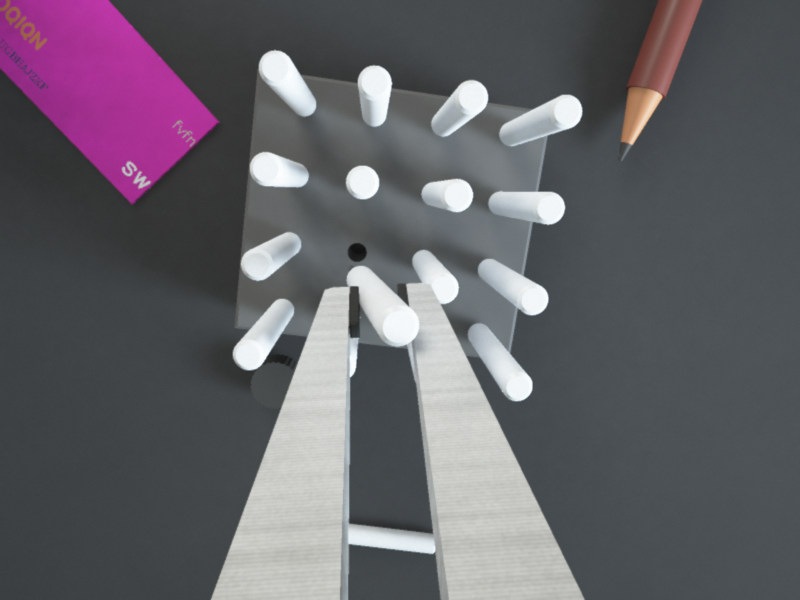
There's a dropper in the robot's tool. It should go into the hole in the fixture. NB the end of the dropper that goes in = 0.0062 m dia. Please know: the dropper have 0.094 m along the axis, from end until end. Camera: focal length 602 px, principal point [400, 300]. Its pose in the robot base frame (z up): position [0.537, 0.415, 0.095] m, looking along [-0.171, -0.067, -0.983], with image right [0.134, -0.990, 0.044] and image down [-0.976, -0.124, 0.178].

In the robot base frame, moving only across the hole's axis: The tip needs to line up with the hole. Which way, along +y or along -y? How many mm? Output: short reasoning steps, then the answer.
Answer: Move right ≈ 2.1 mm, along [0.13, -0.99, 0.00]
Move toward the bottom of the picture ≈ -3.7 mm, along [-0.99, -0.13, 0.00]
y: 2.1 × -0.99 + -3.7 × -0.13 = -1.6 mm
Final answer: -y, 1.6 mm
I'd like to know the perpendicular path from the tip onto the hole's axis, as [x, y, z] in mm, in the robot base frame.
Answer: [4.0, -1.6, 0.0]
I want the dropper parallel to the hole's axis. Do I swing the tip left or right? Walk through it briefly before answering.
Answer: Tip at [350, 267]
50 mm back along its center line: [369, 290]
If it were straight, that would be at [343, 290]
The difference has a component of 26.1 px right
At about 3.74 px/mm, that's 26.1 / 3.74 = 7.0 mm
Its back end leans asin(7.0 / 50) = 8° that way, so its tip points left
Final answer: Right
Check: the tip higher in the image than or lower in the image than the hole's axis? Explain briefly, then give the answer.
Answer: Tip at [350, 267], hole at [357, 252]
Gap along the axis ≈ 13.7 mm
Pushed straight in, it lands at [351, 262]
Its miss has a component of 10.0 px toward the bottom of the picture
Scale that way ≈ 2.69 px/mm
Offset = 10.0 / 2.69 = 3.7 mm
Final answer: Lower
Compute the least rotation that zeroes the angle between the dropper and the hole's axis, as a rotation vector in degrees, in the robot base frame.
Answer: [-8, -1, 0]
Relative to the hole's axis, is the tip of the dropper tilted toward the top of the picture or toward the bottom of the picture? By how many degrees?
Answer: 0°
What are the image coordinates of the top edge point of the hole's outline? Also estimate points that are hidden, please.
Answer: [357, 242]
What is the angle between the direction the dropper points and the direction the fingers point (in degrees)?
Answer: 24°
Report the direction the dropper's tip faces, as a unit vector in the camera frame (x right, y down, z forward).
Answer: [-0.18, -0.18, 0.97]
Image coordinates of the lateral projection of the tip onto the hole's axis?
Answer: [356, 256]
